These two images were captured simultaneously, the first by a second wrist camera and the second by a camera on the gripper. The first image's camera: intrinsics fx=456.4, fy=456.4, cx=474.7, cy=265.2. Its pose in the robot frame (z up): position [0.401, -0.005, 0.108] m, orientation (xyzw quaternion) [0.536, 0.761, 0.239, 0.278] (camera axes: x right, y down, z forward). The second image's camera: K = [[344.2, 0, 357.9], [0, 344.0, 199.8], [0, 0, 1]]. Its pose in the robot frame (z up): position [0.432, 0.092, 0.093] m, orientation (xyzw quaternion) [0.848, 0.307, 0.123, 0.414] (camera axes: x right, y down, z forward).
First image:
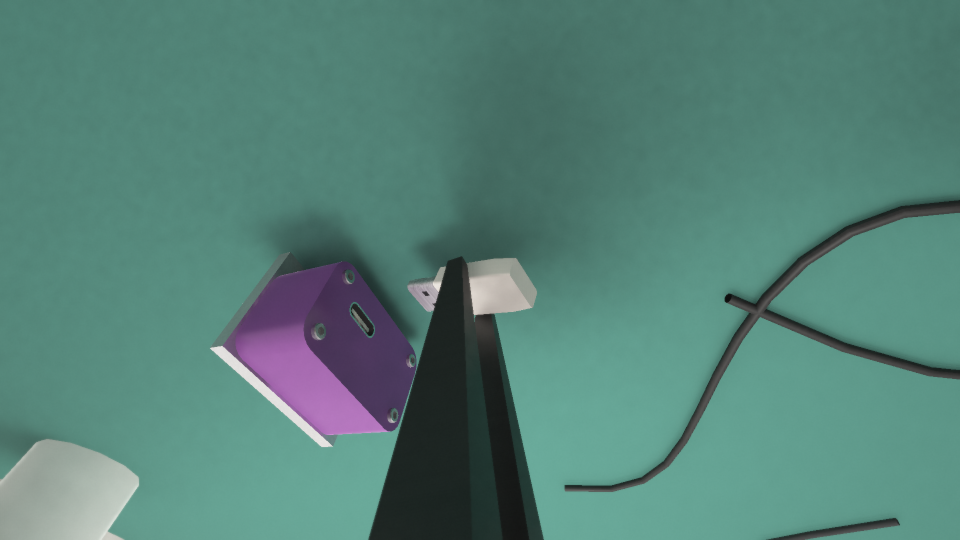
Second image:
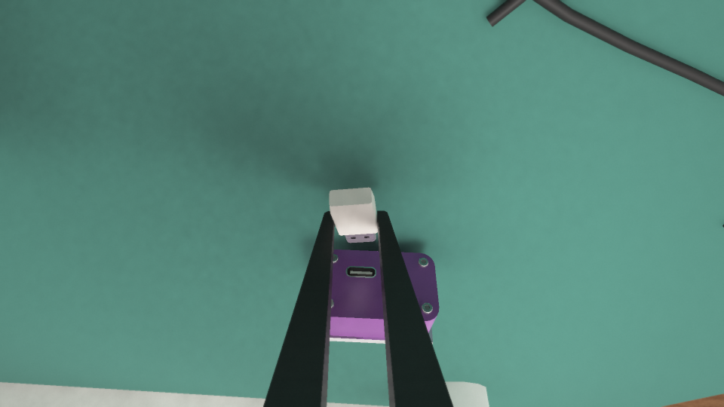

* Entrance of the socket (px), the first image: (362, 320)
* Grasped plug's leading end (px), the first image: (419, 295)
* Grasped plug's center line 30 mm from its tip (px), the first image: (501, 286)
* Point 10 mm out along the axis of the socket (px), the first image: (388, 315)
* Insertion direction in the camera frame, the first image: [-0.91, 0.18, 0.37]
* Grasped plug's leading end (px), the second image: (361, 237)
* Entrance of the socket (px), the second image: (361, 271)
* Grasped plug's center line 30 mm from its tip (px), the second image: (352, 206)
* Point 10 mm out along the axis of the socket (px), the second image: (361, 261)
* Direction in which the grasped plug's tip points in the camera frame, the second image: [0.11, 0.47, 0.87]
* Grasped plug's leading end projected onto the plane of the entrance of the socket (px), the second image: (360, 259)
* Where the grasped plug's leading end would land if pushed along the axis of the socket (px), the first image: (368, 305)

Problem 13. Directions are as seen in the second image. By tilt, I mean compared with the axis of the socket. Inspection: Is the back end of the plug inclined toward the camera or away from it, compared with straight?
The back end is inclined 10.6° toward the camera.

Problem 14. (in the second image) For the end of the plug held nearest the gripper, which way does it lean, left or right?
left

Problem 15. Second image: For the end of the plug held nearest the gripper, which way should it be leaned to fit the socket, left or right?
right

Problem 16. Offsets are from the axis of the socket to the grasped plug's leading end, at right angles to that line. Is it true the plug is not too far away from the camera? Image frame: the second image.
No

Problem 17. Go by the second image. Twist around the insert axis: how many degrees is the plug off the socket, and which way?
3.4°, counterclockwise

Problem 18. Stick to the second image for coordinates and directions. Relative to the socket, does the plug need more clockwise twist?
Yes.
